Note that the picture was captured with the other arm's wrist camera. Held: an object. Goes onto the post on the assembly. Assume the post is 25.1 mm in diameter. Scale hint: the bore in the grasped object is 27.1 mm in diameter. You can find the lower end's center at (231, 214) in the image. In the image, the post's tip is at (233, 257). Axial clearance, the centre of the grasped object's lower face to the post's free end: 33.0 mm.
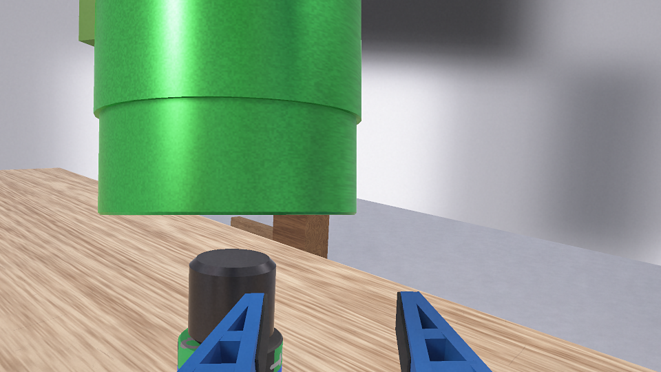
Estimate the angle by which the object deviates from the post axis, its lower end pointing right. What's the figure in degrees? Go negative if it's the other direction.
1
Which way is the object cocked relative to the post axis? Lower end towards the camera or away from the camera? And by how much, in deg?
Towards, 11°
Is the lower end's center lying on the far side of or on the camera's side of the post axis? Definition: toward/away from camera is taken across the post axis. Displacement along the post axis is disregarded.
Camera's side
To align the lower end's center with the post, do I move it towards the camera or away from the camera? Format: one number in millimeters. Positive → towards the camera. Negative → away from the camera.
-102.2
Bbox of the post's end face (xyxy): [196, 248, 269, 267]
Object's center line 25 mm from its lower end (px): (232, 16)
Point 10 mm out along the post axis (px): (234, 223)
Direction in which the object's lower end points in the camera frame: [0.00, 1.00, -0.05]
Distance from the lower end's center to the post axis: 102.2 mm
